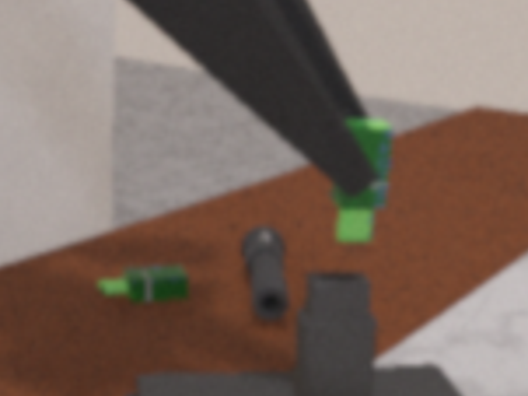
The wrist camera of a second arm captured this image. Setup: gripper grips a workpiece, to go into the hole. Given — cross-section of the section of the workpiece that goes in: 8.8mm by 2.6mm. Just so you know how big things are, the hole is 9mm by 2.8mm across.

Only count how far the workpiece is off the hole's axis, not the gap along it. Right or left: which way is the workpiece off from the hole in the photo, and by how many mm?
Right, 3 mm
